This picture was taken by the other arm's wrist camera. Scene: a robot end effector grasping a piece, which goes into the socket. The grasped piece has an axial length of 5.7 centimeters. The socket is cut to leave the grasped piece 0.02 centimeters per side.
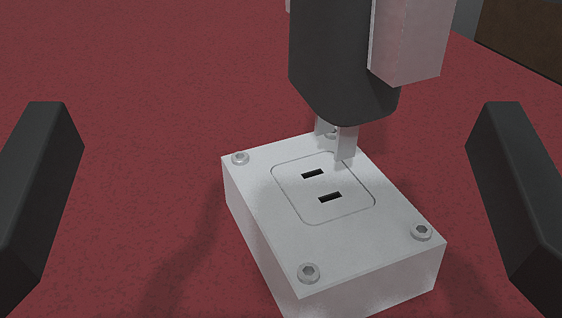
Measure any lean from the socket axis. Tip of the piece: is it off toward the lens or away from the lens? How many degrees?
Away from the lens, 3°
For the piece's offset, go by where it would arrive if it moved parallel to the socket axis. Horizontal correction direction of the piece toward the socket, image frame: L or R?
L
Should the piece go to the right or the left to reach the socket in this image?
The left
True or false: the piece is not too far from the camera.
True
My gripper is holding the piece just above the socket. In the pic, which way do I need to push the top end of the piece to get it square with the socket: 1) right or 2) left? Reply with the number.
2
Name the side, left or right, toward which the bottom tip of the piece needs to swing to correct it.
right
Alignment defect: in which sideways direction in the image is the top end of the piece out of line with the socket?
Right
